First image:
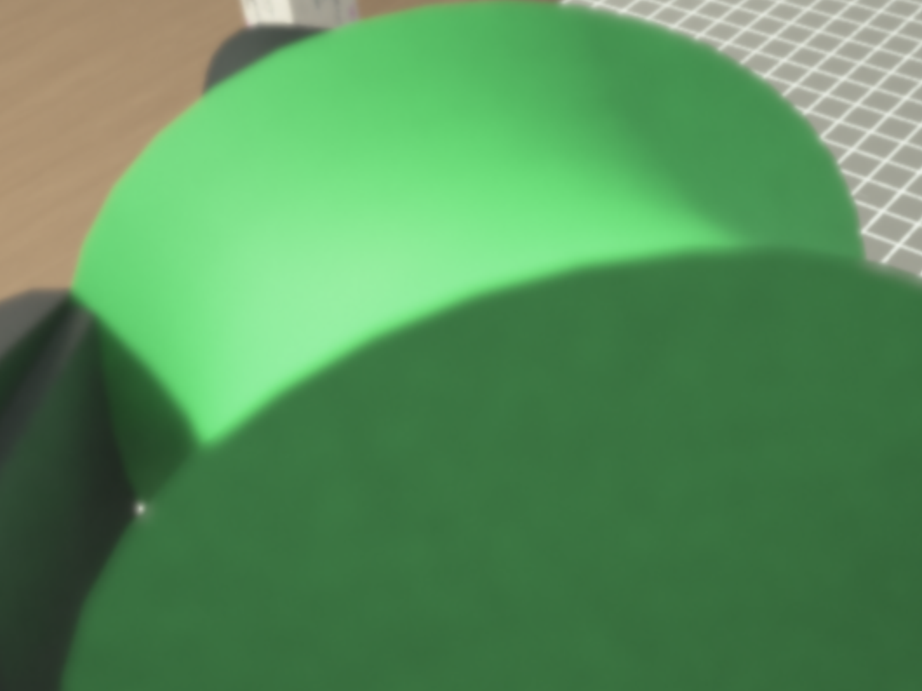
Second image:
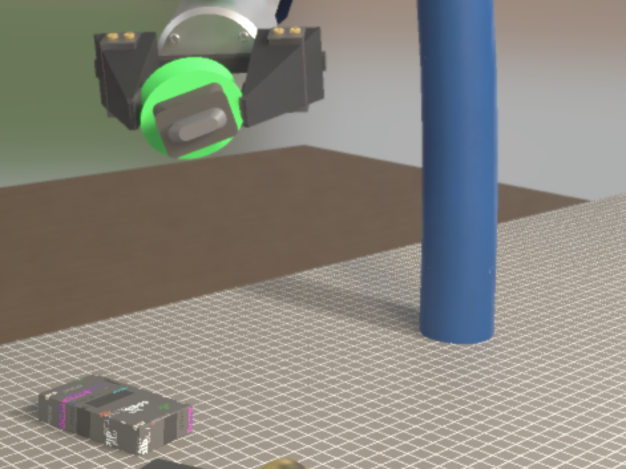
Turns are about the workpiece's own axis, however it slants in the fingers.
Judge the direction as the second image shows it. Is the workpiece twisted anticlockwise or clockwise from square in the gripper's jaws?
anticlockwise
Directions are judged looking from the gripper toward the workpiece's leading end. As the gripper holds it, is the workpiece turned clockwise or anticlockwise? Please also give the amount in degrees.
clockwise, 15.5°
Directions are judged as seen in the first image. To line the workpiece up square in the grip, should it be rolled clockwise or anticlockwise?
anticlockwise
